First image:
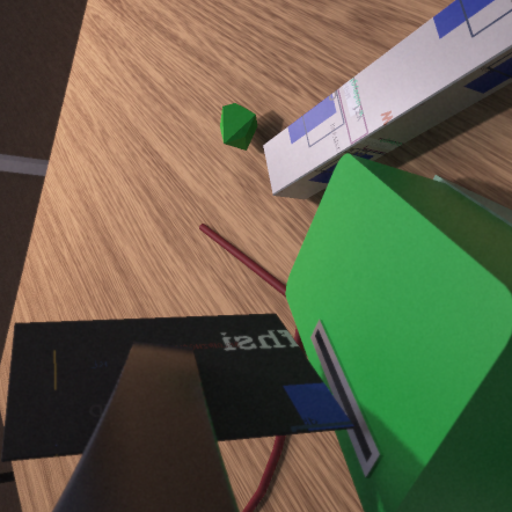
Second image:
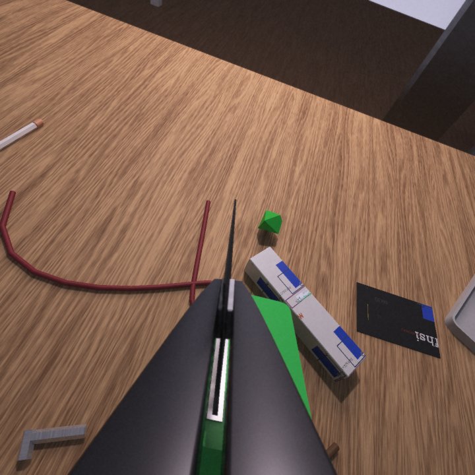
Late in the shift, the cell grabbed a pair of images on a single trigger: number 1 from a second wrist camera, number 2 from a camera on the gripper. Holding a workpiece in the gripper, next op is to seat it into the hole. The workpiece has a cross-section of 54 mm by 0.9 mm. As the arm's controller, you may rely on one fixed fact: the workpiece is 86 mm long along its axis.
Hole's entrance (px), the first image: [338, 384]
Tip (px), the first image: [309, 362]
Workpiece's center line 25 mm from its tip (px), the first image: [230, 367]
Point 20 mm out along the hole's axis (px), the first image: [273, 368]
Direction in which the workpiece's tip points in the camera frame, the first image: [0.97, -0.01, 0.23]
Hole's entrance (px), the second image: [219, 368]
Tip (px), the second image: [223, 348]
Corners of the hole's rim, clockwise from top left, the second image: [220, 332], [225, 333], [217, 415], [212, 414]
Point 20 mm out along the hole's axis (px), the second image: [228, 343]
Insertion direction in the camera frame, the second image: [-0.26, 0.86, 0.43]
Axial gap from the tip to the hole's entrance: 7 mm
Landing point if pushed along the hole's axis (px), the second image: [220, 357]
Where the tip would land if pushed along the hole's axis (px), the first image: [331, 368]

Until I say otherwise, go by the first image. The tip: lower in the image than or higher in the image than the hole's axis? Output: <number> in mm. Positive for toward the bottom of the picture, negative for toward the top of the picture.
-4

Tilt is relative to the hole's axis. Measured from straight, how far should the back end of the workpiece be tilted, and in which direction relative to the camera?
5°, away from the camera

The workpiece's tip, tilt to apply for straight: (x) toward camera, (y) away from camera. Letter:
x

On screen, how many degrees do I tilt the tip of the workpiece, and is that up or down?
16°, down

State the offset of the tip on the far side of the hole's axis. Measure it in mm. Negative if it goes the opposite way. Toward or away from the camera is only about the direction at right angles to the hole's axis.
+7

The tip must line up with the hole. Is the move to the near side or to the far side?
Near side
